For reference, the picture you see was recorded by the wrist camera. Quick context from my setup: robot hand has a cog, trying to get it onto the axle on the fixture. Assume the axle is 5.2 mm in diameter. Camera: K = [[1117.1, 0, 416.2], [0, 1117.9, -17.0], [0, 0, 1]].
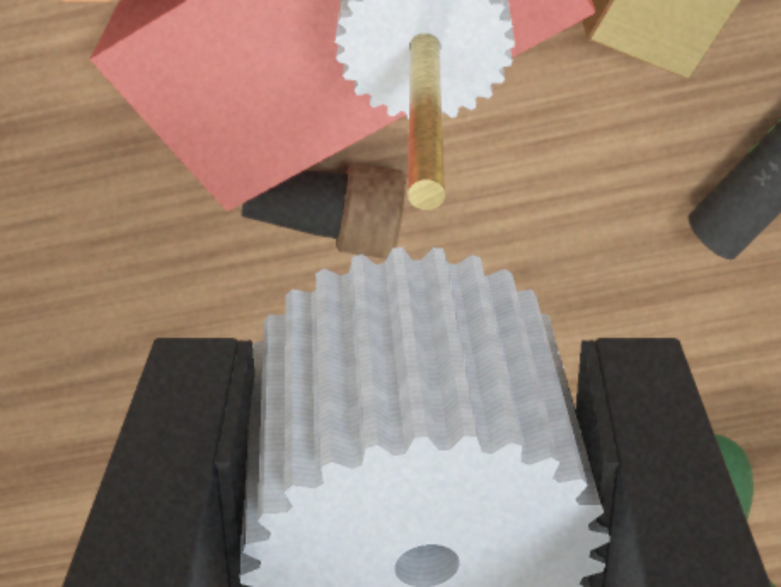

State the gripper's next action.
Swing the cog's rear end 6° left, pivoting on its leading end. Move the cog 2.6 mm right and 12.2 mm farther from the camera. Then push it straight on.

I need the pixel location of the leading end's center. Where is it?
(404, 366)

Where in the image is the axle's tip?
(426, 195)

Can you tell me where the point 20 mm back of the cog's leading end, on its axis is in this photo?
(424, 545)

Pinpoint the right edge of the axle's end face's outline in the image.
(445, 195)

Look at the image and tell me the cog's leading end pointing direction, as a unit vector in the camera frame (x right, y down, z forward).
[-0.10, -0.46, 0.88]

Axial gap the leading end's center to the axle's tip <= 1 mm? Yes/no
no

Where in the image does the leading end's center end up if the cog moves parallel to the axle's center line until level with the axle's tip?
(407, 122)

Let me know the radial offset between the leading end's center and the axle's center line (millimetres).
12.5 mm
